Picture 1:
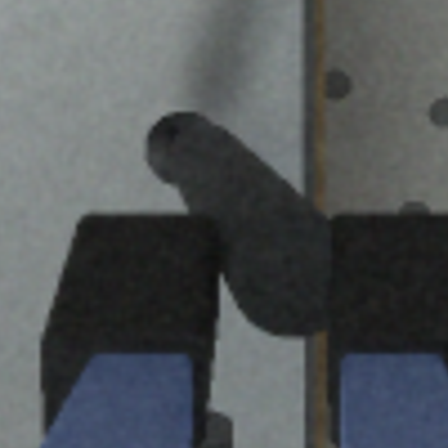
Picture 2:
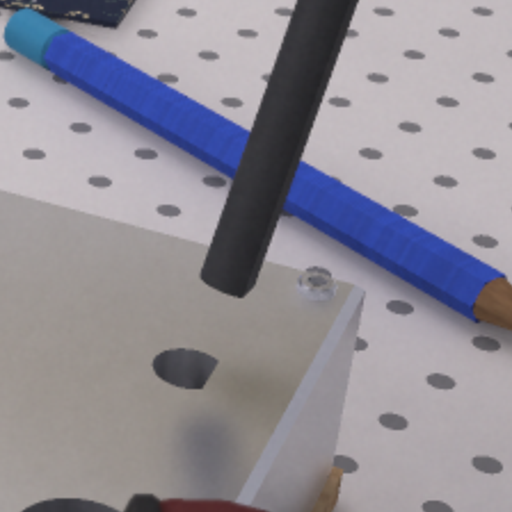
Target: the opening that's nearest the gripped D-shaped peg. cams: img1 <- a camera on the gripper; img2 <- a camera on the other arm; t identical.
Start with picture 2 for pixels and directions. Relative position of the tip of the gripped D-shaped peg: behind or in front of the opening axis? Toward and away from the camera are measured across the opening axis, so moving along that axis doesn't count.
Behind
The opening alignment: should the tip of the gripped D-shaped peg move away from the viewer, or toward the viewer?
Toward
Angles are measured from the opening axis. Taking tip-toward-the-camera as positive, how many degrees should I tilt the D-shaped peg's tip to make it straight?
-14 degrees
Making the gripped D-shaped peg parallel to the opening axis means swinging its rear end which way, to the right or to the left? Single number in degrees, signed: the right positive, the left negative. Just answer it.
-10
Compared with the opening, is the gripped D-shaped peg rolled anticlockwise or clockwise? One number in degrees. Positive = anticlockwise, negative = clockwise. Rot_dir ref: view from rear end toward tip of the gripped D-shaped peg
0
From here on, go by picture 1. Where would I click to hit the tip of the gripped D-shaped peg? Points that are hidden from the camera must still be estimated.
[205, 160]
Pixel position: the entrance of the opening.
[185, 149]
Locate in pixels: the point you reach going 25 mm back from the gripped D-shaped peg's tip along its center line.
[223, 183]
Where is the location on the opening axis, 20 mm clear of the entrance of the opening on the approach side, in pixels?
[172, 218]
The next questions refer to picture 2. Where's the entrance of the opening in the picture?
[188, 368]
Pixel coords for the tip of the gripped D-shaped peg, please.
[230, 285]
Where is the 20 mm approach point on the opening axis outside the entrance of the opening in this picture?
[207, 237]
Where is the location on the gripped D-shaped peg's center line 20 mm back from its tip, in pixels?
[283, 140]
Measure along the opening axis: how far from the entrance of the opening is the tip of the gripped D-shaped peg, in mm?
12.0 mm
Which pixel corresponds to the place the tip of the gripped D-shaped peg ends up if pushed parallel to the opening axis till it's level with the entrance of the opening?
[219, 363]
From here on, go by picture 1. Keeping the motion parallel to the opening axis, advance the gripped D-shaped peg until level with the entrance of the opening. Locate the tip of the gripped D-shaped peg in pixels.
[211, 123]
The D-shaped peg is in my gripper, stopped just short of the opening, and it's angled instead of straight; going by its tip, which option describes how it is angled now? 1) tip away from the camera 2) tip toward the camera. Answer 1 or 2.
1
